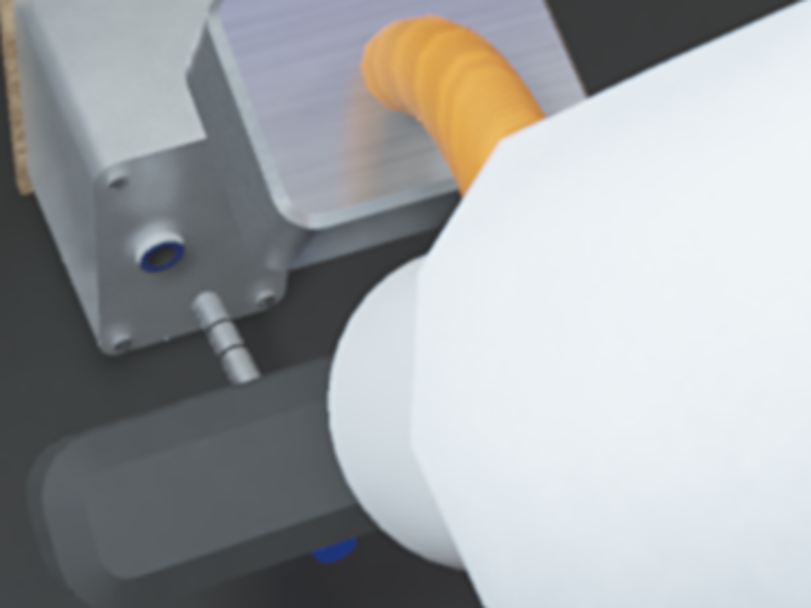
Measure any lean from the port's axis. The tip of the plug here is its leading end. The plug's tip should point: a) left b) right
b
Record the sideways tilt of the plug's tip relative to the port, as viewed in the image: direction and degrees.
Left, 1.9°
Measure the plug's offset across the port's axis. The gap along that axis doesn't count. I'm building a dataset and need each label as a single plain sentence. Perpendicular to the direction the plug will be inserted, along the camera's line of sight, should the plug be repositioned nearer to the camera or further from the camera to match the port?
It should be repositioned nearer to the camera.
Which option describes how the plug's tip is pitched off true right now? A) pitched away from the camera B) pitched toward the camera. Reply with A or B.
A
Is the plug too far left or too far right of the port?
right
